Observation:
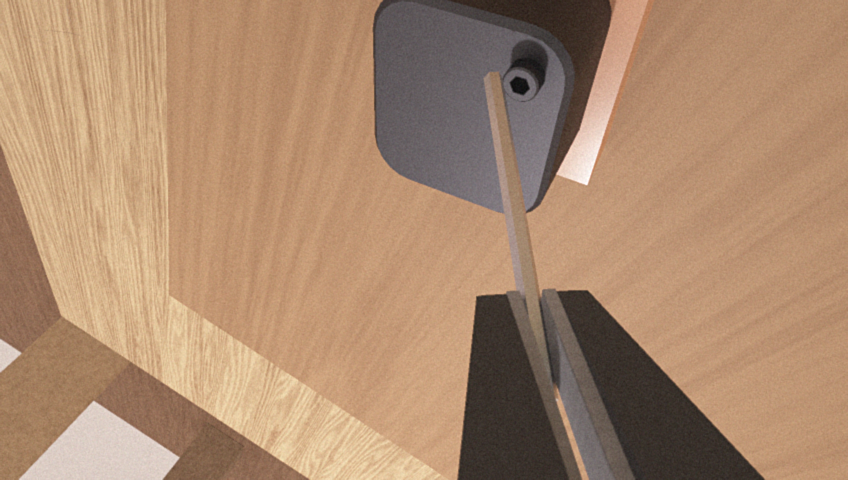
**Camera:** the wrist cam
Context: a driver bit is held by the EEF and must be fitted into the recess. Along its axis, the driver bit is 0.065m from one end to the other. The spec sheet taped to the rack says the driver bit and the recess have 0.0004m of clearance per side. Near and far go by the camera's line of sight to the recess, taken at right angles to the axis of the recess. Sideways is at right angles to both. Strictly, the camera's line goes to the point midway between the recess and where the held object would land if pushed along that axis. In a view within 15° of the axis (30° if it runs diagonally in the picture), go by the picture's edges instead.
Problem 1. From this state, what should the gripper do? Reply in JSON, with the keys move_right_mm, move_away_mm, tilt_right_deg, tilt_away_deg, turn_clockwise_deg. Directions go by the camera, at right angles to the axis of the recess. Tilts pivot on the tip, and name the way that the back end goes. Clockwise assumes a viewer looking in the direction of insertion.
{"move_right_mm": 5.4, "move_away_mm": 0.6, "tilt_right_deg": -33, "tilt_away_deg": -1, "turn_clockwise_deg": -1}

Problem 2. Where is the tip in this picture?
[492, 77]

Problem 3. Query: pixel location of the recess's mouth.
[519, 85]

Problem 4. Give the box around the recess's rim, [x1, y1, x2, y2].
[509, 76, 529, 95]

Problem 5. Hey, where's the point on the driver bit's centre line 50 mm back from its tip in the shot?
[531, 309]

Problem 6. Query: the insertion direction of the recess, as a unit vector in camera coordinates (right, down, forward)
[0.44, -0.66, 0.62]

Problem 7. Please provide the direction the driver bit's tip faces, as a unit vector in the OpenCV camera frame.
[-0.07, -0.87, 0.48]

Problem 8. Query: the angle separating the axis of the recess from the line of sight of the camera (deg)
35 degrees

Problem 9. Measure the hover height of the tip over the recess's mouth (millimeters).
3.8 mm

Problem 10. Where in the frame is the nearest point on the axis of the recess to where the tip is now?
[513, 95]

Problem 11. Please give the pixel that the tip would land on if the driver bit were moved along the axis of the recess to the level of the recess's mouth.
[499, 67]
